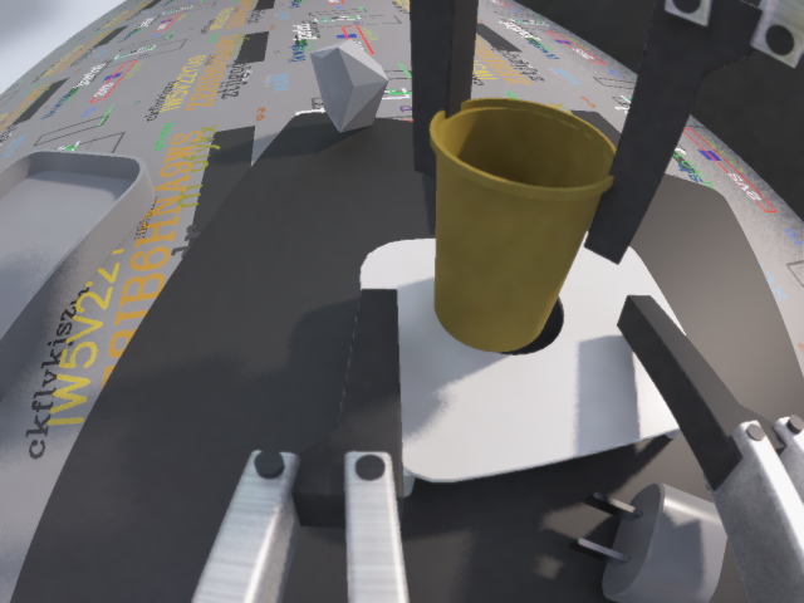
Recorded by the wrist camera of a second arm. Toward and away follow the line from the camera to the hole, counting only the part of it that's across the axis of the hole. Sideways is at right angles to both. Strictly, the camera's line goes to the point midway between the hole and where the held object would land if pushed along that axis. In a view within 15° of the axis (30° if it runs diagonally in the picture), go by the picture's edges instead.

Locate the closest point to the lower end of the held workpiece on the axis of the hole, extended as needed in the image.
[507, 301]
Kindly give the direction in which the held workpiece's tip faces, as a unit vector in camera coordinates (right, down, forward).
[0.01, 0.65, 0.76]
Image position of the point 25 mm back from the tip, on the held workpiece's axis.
[506, 237]
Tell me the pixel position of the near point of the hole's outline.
[491, 351]
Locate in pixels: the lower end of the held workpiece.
[490, 304]
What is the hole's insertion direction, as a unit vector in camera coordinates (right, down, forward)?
[-0.03, 0.64, 0.77]
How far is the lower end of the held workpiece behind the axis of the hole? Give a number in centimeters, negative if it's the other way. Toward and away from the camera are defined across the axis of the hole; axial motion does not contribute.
-0.32
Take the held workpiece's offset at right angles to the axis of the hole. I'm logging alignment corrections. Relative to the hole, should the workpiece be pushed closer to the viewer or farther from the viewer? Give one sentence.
It should be pushed farther from the viewer.
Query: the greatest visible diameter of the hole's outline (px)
122
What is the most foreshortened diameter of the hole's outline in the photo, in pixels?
91
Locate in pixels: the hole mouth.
[506, 303]
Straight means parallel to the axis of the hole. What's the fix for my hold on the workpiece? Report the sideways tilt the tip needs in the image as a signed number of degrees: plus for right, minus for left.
-2°
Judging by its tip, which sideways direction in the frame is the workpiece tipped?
Right
